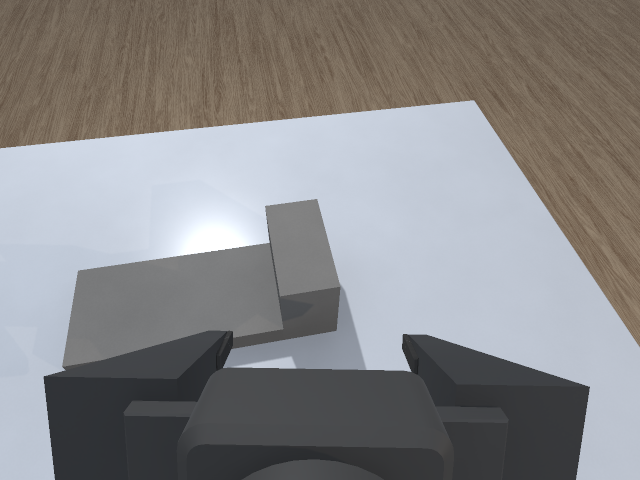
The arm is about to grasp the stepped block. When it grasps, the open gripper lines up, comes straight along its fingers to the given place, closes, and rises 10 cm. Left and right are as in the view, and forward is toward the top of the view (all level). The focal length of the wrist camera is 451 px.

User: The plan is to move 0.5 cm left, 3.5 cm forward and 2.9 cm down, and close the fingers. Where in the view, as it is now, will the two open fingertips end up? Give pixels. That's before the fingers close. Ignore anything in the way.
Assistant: (239, 298) and (373, 301)

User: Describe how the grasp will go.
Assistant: It's held firmly, and lifts cleanly.

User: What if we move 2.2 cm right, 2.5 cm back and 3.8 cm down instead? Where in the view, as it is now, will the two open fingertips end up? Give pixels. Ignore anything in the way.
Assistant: (292, 437) and (448, 440)

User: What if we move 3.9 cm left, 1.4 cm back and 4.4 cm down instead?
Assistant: (151, 414) and (298, 417)

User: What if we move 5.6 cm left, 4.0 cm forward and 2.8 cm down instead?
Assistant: (133, 287) and (266, 289)
